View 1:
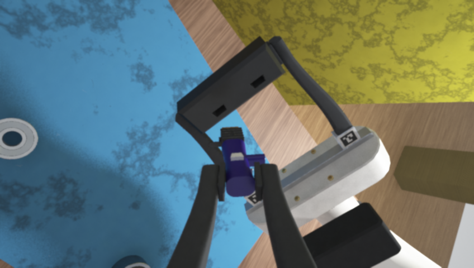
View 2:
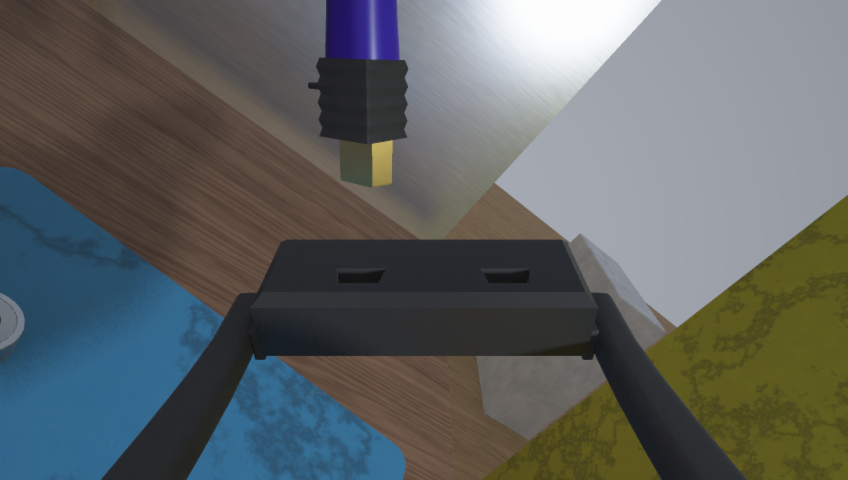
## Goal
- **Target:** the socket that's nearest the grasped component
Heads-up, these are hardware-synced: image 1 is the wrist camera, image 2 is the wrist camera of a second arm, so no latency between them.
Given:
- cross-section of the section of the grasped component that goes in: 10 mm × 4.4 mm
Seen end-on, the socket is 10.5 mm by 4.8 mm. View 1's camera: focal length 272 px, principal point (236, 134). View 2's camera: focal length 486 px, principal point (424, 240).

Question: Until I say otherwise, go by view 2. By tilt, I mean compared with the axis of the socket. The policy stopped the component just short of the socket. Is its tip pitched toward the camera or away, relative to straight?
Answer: Its tip is pitched toward the camera.
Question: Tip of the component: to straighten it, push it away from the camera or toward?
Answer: Away
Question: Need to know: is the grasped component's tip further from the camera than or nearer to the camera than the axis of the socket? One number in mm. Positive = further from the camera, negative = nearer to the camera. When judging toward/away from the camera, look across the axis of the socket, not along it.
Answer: -2
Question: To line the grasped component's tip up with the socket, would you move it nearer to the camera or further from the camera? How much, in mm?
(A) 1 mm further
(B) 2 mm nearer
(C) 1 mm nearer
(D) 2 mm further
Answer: D
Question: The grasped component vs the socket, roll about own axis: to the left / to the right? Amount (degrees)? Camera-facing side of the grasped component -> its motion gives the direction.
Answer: Left, 37 degrees
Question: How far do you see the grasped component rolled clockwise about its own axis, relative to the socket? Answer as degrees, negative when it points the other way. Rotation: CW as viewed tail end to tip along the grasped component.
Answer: 37
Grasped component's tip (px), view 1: (230, 130)
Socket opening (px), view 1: (219, 111)
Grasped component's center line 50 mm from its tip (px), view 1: (239, 179)
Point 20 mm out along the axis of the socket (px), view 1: (224, 128)
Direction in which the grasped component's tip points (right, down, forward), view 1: [-0.10, -0.45, 0.89]
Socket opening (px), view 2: (359, 275)
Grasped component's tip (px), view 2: (364, 182)
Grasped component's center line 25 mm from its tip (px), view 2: (362, 38)
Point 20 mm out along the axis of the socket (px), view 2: (352, 192)
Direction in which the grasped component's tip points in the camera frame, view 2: [-0.03, 0.93, 0.35]
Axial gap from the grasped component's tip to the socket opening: 23 mm
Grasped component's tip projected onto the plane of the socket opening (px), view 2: (371, 279)
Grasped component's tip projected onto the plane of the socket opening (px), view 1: (224, 110)
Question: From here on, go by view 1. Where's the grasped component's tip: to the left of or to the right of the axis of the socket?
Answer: Right
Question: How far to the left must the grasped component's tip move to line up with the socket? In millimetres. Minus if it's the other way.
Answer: 3
